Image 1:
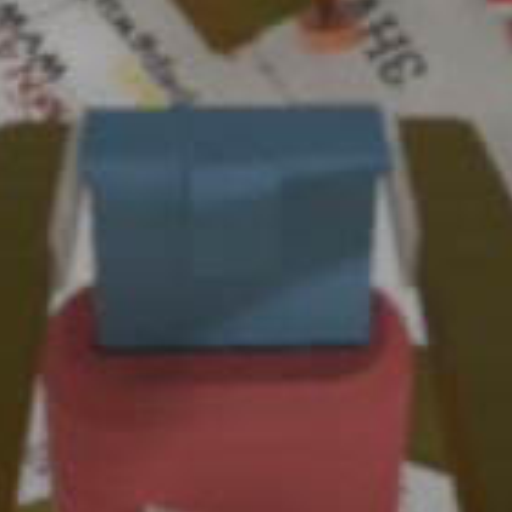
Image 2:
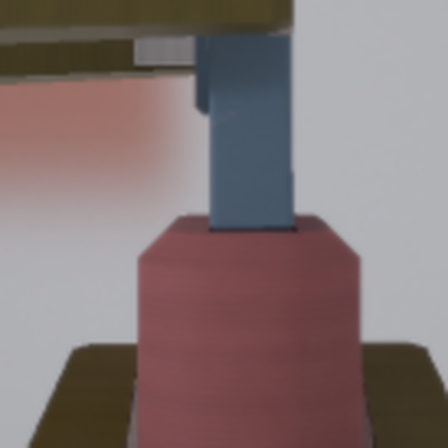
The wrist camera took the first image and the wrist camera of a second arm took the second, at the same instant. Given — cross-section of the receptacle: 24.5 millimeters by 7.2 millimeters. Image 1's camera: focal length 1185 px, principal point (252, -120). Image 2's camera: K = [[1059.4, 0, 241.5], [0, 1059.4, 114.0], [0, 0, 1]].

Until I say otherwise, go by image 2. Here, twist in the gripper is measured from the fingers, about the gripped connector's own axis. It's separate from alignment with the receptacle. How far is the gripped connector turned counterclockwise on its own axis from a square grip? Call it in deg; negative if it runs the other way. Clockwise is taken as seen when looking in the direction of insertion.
1

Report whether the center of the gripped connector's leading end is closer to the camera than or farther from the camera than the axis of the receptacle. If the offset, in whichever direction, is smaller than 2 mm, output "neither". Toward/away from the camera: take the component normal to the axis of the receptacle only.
neither

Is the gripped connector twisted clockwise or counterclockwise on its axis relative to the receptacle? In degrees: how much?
0 degrees
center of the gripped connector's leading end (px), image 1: (232, 319)
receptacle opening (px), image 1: (229, 320)
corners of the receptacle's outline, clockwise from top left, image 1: (97, 293), (358, 288), (368, 347), (91, 354)
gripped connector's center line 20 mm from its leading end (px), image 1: (233, 142)
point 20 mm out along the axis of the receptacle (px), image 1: (230, 143)
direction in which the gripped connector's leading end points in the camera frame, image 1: [-0.01, 0.91, 0.42]
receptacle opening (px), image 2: (252, 222)
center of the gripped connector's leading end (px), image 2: (251, 220)
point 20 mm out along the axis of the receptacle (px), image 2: (251, 1)
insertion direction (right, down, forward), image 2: [0.01, 1.00, -0.04]
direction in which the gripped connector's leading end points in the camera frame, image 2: [0.01, 1.00, -0.04]
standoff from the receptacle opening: 0 mm
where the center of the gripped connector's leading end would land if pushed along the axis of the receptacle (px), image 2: (251, 222)
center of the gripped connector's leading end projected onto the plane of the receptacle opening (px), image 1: (232, 320)
